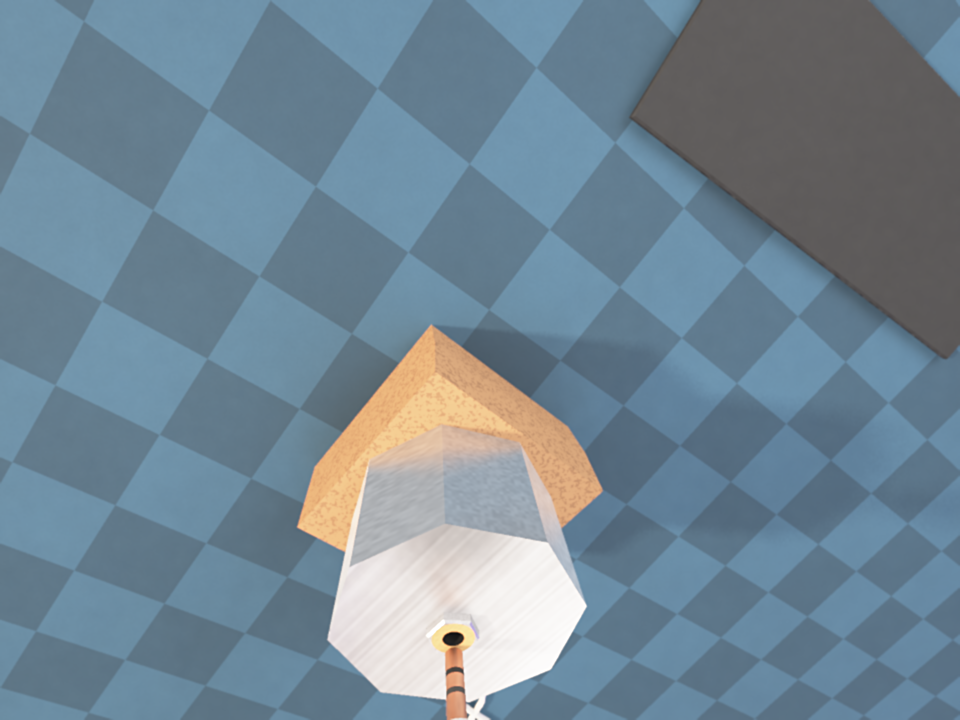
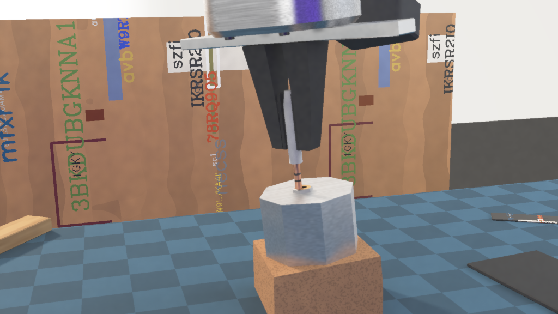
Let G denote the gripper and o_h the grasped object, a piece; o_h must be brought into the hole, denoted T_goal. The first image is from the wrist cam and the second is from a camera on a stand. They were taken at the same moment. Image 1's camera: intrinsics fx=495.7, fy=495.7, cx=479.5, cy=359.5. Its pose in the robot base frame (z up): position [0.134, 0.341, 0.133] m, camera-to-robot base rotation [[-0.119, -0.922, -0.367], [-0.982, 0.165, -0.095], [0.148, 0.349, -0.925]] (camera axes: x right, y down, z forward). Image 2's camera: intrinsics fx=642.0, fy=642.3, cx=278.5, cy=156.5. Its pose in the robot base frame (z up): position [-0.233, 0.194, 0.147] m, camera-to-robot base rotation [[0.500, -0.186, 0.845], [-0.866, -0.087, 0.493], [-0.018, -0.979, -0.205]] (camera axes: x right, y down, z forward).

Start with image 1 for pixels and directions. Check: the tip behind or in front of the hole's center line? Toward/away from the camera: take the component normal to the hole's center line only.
behind
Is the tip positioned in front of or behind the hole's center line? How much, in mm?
behind, 3.4 mm
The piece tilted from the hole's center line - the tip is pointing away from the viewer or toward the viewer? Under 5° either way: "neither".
neither
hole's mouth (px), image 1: [453, 638]
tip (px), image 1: [453, 651]
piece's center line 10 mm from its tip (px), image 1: [456, 705]
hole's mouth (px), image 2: [302, 187]
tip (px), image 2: [298, 188]
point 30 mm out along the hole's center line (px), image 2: [296, 130]
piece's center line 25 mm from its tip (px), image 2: [293, 141]
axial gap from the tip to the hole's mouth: 0.2 mm
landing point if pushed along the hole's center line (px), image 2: [298, 189]
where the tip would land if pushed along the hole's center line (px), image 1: [453, 650]
